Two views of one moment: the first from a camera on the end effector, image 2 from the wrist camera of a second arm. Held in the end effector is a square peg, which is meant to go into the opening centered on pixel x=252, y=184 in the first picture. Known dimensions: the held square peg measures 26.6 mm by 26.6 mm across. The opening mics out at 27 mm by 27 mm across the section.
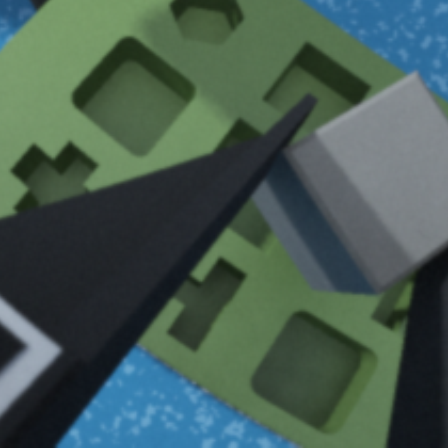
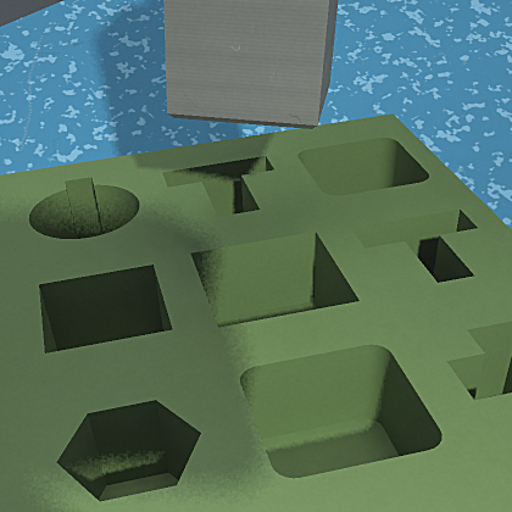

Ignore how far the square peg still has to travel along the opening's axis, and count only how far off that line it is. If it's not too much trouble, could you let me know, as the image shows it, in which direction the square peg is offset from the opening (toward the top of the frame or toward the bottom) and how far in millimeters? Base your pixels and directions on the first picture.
Toward the bottom of the frame, 10.1 mm
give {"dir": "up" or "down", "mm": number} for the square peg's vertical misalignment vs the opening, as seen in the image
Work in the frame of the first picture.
{"dir": "down", "mm": 10.1}
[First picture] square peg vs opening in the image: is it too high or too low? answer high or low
low
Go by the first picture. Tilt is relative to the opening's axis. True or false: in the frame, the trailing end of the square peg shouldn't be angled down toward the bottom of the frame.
True
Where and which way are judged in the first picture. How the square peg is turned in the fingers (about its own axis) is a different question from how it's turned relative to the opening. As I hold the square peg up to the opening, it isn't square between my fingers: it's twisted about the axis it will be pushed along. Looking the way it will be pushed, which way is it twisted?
Clockwise
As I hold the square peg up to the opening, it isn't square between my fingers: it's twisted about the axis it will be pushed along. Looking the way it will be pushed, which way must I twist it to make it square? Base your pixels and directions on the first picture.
Counterclockwise
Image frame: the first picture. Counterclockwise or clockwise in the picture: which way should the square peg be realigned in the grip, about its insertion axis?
counterclockwise
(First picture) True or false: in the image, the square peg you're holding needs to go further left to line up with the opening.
True
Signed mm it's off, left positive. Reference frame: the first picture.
-15.0 mm
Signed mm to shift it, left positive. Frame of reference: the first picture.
15.0 mm
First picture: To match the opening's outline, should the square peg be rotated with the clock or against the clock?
against
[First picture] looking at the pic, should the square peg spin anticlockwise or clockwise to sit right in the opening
anticlockwise
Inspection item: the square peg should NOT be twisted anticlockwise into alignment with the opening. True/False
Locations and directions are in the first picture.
False
